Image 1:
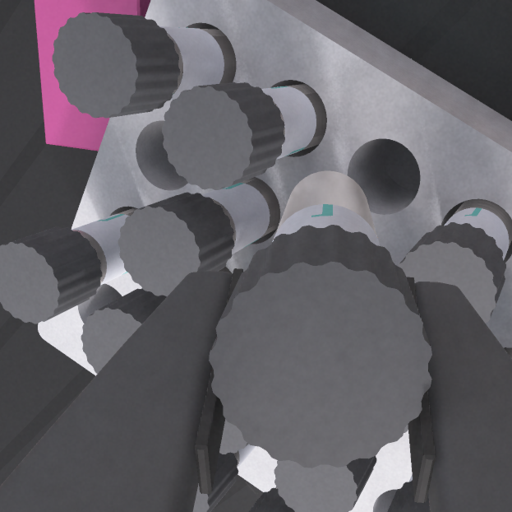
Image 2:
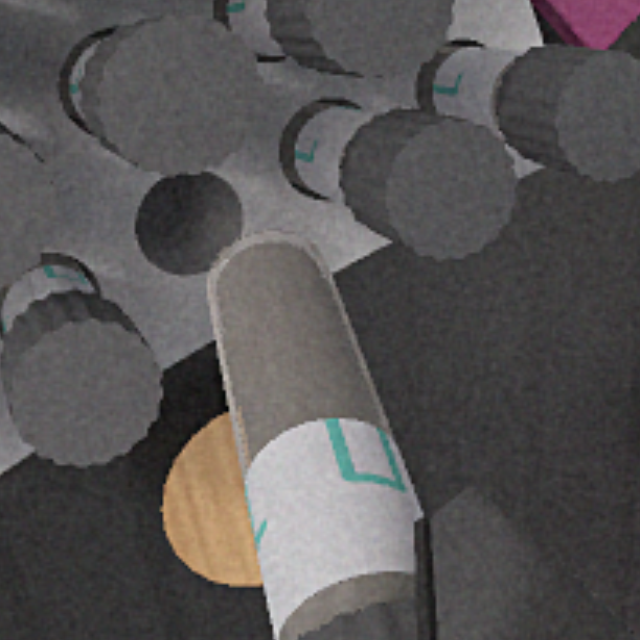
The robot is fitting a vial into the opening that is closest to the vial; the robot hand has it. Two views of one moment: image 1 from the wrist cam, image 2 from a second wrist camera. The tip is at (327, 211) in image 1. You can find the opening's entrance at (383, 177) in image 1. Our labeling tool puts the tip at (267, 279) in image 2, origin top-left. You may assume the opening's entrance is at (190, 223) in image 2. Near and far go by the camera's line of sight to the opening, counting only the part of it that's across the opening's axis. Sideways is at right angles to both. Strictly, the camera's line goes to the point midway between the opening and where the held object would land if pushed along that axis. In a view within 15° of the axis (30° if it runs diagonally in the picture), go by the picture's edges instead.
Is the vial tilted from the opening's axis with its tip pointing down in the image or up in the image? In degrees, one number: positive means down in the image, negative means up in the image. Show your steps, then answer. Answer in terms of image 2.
Tip at (267, 279)
50 mm back along its center line: (356, 591)
If it were straight, that would be at (471, 436)
The difference has a component of 148.5 px down in the image
At about 10.79 px/mm, that's 148.5 / 10.79 = 13.8 mm
Its rear end leans asin(13.8 / 50) = 16° that way, so its tip points up in the image
Final answer: -16
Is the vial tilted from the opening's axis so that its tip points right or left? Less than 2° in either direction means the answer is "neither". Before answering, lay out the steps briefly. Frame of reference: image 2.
Tip at (267, 279)
50 mm back along its center line: (356, 591)
If it were straight, that would be at (471, 436)
The difference has a component of 101.0 px left
At about 11.57 px/mm, that's 101.0 / 11.57 = 8.7 mm
Its rear end leans asin(8.7 / 50) = 10° that way, so its tip points right
Final answer: right
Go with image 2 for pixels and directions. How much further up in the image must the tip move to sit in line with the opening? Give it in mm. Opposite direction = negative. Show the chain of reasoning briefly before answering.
Tip at (267, 279), opening at (190, 223)
Gap along the axis ≈ 38.3 mm
Pushed straight in, it lands at (190, 223)
Its miss has a component of 0.1 px down in the image
Scale that way ≈ 6.13 px/mm
Offset = 0.1 / 6.13 = 0.0 mm
Final answer: 0.0
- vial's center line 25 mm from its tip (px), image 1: (326, 241)
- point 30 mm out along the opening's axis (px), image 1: (342, 202)
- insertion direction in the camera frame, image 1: [0.31, -0.33, 0.89]
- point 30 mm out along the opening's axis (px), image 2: (246, 264)
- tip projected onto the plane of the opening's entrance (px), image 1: (383, 177)
